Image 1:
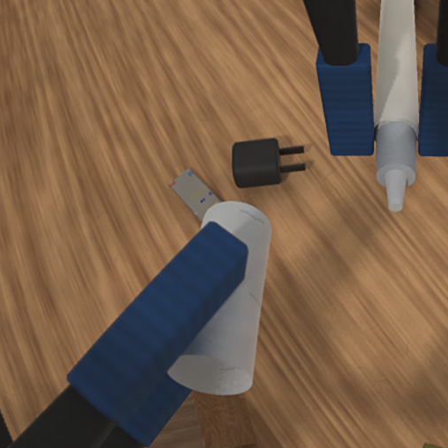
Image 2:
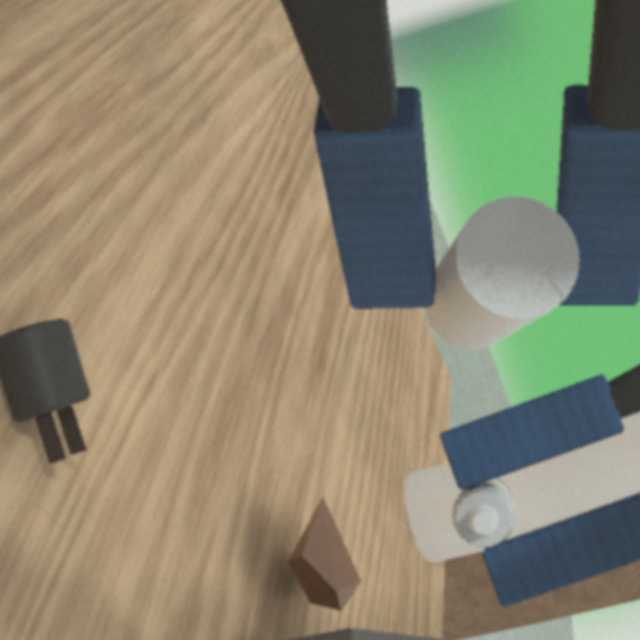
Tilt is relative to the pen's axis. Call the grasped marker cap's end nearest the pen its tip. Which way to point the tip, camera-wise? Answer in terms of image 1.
Toward the camera.

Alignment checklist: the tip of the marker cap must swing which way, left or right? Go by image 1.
right

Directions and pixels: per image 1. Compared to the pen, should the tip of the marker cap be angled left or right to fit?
Right.

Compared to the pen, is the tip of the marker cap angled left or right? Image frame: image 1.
Left.

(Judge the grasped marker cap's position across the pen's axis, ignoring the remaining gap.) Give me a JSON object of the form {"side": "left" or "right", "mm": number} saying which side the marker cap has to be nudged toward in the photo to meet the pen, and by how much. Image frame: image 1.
{"side": "right", "mm": 33.5}

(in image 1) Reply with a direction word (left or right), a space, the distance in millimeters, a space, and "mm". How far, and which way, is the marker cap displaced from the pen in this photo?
left 33.5 mm

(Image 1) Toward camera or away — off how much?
3.6 mm toward the camera.

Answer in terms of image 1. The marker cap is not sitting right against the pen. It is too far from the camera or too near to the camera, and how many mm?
Too near to the camera, by 3.6 mm.

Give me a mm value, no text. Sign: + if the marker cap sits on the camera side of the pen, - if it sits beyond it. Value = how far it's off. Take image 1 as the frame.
3.6
